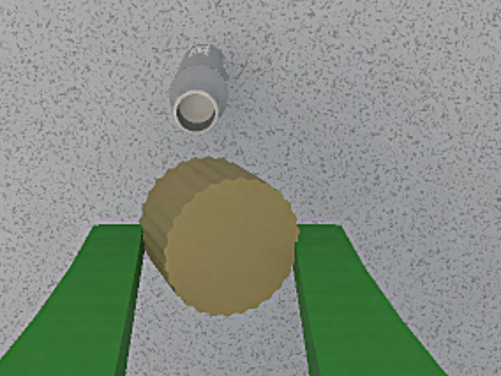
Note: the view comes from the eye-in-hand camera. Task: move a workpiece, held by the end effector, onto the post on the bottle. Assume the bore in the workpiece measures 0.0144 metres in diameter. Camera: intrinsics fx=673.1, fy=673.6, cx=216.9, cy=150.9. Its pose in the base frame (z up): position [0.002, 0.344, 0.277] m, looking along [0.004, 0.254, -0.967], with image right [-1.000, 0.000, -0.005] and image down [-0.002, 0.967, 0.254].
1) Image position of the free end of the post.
(195, 112)
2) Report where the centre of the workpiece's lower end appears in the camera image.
(202, 219)
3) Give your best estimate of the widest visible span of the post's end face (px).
47 px
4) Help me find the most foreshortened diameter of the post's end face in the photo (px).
46 px
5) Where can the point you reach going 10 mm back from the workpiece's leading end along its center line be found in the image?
(227, 242)
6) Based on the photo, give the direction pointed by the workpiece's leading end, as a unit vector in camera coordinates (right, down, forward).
[-0.36, -0.21, 0.91]
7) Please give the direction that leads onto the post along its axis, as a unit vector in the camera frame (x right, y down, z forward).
[0.00, -0.25, 0.97]
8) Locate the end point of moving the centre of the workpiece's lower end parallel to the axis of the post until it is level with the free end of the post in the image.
(210, 106)
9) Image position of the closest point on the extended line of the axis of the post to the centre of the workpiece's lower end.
(174, 230)
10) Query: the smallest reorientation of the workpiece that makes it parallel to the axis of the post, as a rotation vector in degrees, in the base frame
[-1, 21, 0]
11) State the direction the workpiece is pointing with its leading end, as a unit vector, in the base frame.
[0.36, 0.02, -0.93]
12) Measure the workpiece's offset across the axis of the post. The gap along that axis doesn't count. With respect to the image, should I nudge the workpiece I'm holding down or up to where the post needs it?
down
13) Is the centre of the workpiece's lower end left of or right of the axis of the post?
Right
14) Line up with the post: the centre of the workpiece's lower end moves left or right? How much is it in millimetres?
Left, 4 mm
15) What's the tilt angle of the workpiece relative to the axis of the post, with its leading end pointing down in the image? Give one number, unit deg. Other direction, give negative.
1
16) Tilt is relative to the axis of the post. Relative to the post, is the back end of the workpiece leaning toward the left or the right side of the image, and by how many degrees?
Toward the right side, 21 degrees
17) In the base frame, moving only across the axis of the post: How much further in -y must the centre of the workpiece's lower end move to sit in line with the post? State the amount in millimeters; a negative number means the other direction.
-2
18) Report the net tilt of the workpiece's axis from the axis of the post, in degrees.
21°
